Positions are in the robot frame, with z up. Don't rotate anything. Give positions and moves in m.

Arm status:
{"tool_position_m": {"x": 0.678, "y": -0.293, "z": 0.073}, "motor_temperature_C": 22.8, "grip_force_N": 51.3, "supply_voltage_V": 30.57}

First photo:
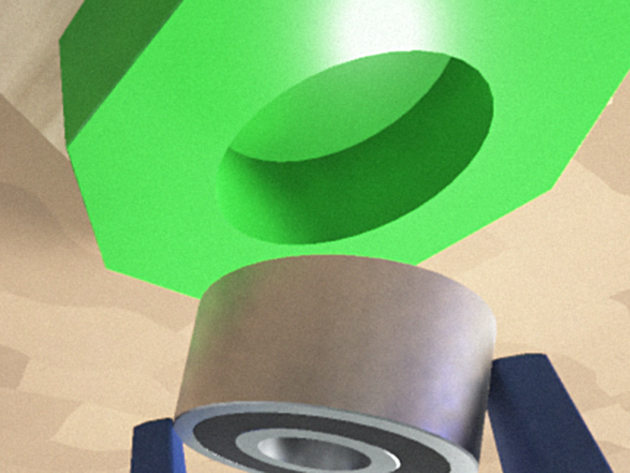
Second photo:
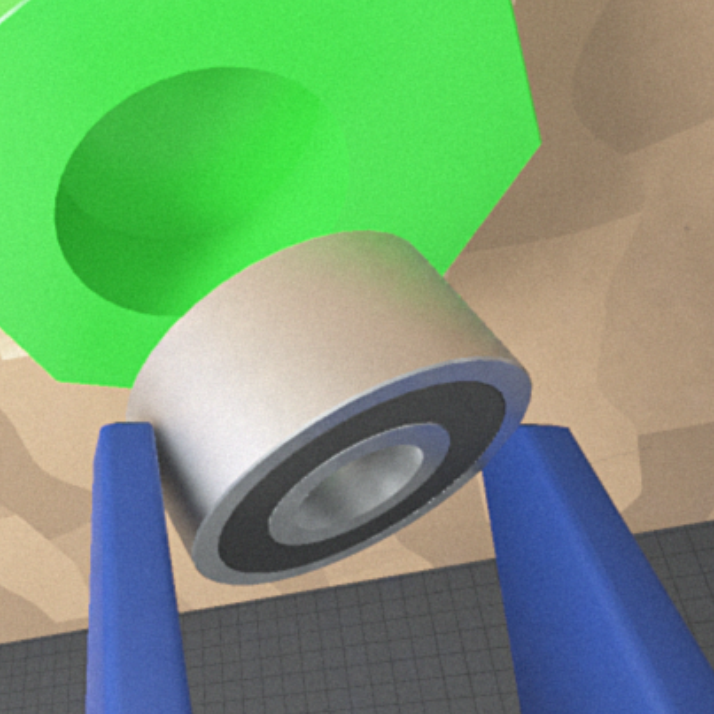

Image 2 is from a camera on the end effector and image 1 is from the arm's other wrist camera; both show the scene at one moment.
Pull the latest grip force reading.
51.3 N
